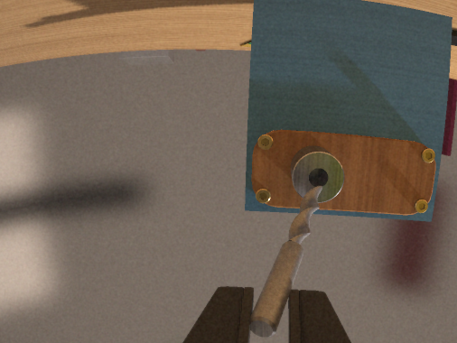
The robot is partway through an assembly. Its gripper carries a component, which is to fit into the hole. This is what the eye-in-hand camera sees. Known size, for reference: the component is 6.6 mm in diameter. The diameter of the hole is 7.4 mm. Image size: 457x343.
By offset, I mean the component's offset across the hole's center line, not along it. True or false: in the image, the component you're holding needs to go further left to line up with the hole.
False
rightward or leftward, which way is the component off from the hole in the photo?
leftward
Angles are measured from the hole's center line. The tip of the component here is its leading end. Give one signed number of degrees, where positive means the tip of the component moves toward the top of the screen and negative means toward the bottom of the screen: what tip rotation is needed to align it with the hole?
-14
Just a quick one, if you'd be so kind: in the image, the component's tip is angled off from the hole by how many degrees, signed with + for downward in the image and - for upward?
-14°
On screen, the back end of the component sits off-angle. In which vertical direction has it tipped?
Down
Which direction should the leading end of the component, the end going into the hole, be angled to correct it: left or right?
left
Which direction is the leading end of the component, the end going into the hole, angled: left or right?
right
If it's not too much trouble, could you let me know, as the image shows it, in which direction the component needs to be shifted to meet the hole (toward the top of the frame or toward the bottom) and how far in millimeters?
Toward the top of the frame, 4.3 mm
